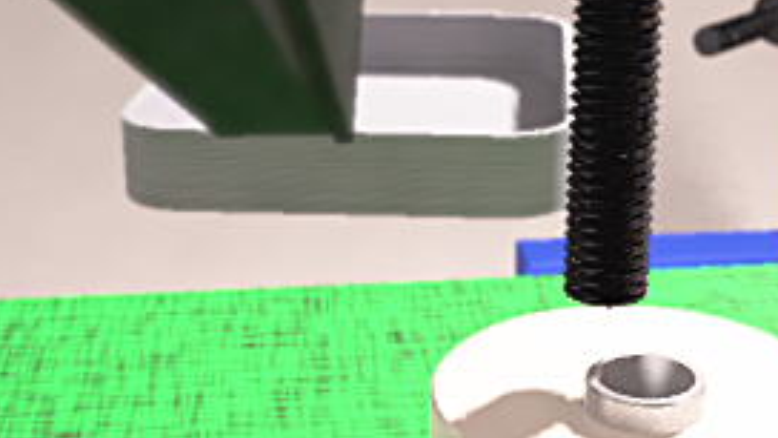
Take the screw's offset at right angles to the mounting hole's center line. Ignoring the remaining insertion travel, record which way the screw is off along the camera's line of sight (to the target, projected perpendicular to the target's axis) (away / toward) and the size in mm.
Away, 10.5 mm
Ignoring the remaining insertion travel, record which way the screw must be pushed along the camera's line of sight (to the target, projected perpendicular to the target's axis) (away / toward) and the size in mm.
Toward, 10.5 mm
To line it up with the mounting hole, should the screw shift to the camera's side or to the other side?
the camera's side
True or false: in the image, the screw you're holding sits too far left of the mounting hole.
True
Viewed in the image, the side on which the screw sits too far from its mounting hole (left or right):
Left
